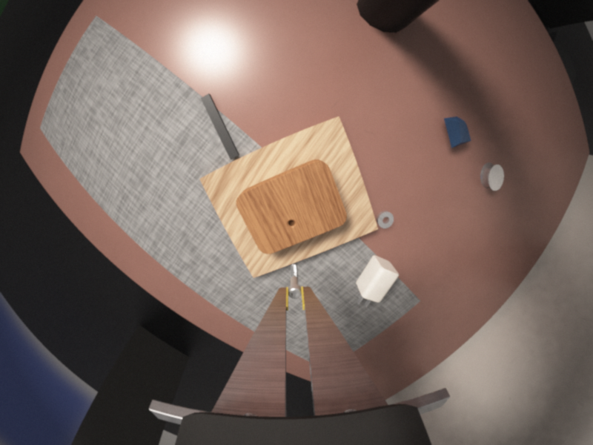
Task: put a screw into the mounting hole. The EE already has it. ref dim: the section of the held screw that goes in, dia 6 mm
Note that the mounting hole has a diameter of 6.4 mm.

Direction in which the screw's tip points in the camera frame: [-0.03, -0.34, 0.94]
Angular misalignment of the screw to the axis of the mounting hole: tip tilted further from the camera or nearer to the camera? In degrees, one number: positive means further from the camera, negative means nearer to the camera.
0
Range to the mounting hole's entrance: 22.6 cm
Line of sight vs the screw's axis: 31°
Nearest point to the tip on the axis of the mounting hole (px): (292, 242)
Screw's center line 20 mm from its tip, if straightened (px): (294, 280)
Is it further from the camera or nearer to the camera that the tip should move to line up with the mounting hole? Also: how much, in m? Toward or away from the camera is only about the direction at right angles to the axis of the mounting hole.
0.022 m nearer
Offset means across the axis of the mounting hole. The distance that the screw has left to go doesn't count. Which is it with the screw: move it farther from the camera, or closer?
Move it closer to the camera, 22 mm.
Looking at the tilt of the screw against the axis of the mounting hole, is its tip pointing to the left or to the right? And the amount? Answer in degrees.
0°
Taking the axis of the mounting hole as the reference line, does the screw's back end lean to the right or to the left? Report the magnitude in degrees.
0°
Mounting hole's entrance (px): (291, 223)
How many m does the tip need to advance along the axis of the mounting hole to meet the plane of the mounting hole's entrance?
Hard to tell from this far: about 0.029 to 0.052 m. A closer look would settle it.
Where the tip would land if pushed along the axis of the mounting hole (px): (293, 244)
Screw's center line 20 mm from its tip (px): (294, 280)
